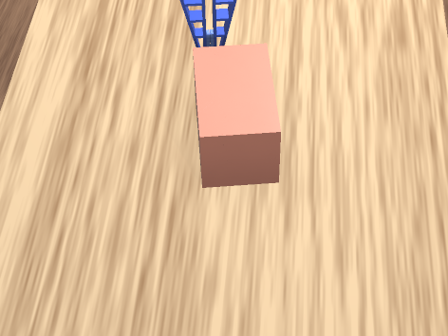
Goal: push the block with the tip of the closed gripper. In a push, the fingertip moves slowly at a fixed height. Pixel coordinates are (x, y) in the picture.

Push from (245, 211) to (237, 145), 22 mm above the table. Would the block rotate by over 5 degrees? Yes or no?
No
